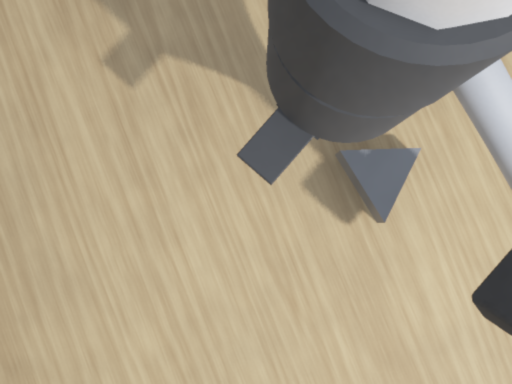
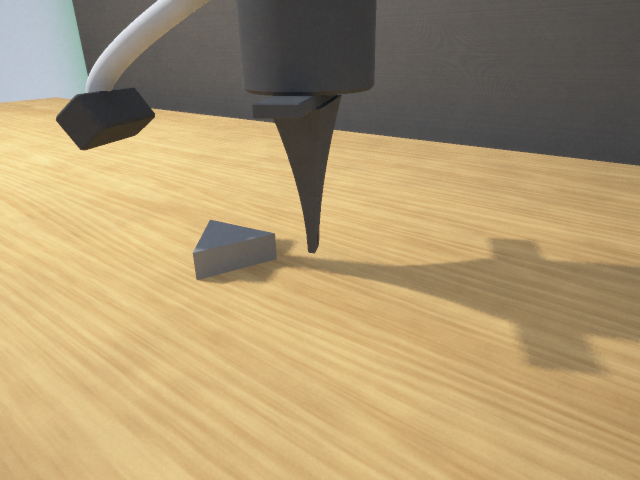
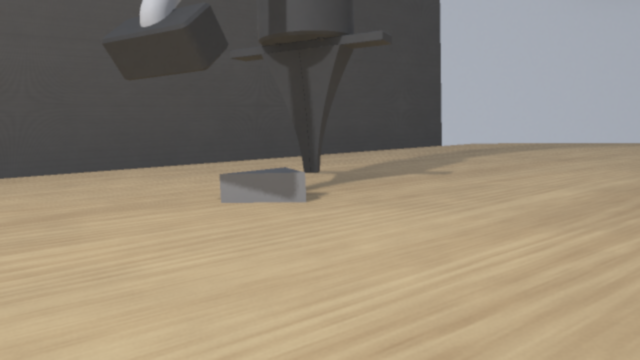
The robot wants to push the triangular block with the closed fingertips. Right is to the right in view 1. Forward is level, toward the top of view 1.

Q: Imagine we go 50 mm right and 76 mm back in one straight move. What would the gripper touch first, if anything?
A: The triangular block
